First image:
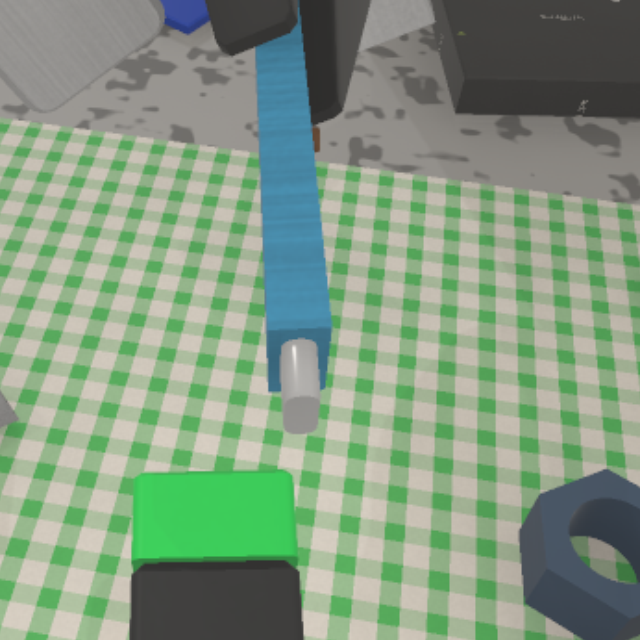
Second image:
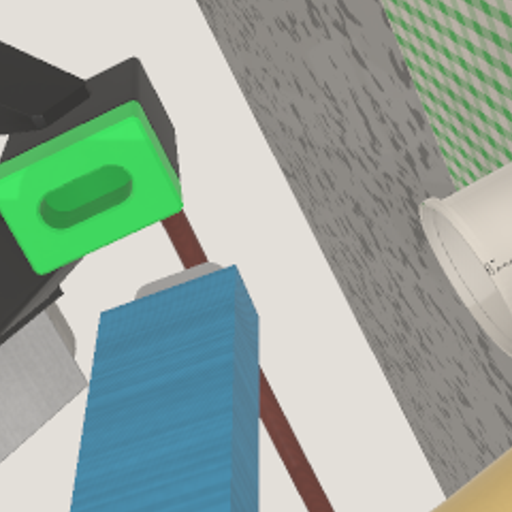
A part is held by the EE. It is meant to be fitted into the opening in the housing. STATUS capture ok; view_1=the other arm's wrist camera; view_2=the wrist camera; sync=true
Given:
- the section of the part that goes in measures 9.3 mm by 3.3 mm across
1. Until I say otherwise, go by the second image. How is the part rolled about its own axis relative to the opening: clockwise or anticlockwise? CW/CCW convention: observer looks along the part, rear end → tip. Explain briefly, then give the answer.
Across its tip, its midline runs from [139, 302] to [224, 271]
Matched to the opening, that would run from [140, 304] to [223, 269]
So it's rolled about 3° clockwise
So: Clockwise
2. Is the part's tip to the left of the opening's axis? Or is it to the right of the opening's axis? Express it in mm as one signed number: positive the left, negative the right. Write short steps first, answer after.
Tip at [181, 287], opening at [85, 199]
Gap along the axis ≈ 12.0 mm
Pushed straight in, it lands at [177, 238]
Its miss has a component of 92.1 px to the right
Scale that way ≈ 9.61 px/mm
Offset = 92.1 / 9.61 = 9.6 mm
So: -9.6
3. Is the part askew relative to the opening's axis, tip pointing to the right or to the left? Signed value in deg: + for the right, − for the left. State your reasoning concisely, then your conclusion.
Tip at [181, 287]
30 mm back along its center line: [166, 482]
If it were straight, that would be at [197, 471]
The difference has a component of 30.5 px to the left
At about 14.52 px/mm, that's 30.5 / 14.52 = 2.1 mm
Its rear end leans asin(2.1 / 30) = 4° that way, so its tip points to the right
So: 4
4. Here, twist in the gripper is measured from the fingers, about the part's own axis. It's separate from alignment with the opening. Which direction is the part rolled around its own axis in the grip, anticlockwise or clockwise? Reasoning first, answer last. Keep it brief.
Across its tip, its midline runs from [139, 302] to [224, 271]
Square in the fingers, that would run from [135, 286] to [227, 288]
So it's rolled about 23° anticlockwise
So: Anticlockwise
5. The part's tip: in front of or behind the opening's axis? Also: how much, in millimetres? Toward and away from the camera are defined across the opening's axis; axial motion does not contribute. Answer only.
4.3 mm behind
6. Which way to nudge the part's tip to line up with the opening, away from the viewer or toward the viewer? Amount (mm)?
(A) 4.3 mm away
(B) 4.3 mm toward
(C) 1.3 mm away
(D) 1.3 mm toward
B
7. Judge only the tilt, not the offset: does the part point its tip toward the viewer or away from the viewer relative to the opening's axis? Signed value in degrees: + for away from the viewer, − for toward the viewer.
-2
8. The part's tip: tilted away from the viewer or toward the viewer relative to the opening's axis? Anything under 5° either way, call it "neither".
neither
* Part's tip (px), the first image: [301, 416]
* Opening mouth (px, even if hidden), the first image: [213, 514]
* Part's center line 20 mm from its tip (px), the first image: [289, 232]
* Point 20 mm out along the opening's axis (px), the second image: [75, 279]
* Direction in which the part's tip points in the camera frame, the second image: [0.08, -0.39, 0.92]
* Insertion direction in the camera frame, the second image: [0.01, -0.36, 0.93]
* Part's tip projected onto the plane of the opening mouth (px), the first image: [310, 541]
